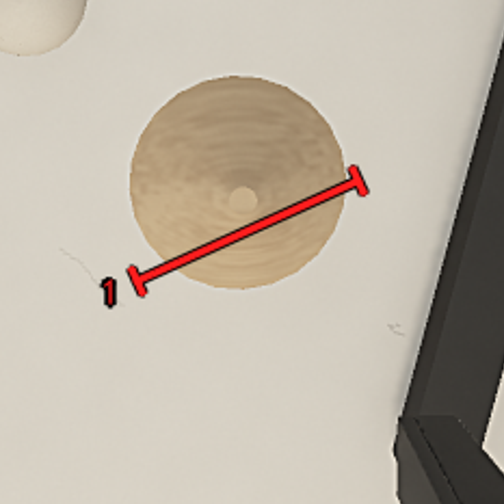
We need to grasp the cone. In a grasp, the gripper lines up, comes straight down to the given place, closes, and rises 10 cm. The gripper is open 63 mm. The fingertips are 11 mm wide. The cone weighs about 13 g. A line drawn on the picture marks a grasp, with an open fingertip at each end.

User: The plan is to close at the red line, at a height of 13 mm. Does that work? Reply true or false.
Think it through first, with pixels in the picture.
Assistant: Open fingertips: (137, 281) and (358, 180)
Way in: clear.
The fingers overlap it by 8 mm from their tips.
They meet a corner or a slope.
That's too steep for friction to hold.
Answer: false
